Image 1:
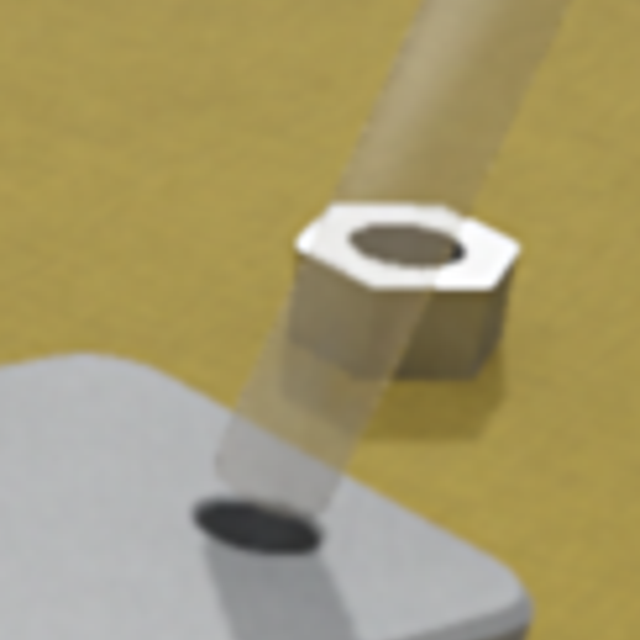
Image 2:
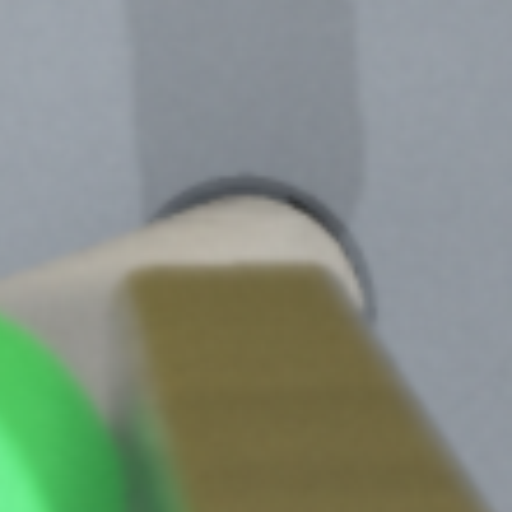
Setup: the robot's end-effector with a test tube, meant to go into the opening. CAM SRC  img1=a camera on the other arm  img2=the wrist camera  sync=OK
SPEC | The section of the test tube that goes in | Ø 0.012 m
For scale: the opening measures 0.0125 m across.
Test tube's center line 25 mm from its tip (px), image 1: (373, 262)

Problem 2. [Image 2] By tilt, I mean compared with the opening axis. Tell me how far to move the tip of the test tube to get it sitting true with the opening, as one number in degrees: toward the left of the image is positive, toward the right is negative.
12°
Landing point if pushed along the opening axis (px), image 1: (259, 524)

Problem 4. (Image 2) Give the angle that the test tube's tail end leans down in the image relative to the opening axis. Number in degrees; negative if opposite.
-1
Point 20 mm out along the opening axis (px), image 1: (298, 335)
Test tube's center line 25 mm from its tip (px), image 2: (173, 363)
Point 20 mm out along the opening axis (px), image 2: (279, 352)
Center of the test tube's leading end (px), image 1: (266, 489)
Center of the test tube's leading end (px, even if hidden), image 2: (251, 313)
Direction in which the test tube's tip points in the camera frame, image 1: [-0.32, 0.84, 0.44]
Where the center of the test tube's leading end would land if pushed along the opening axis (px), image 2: (246, 305)
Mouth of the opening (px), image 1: (258, 524)
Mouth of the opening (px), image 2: (247, 307)
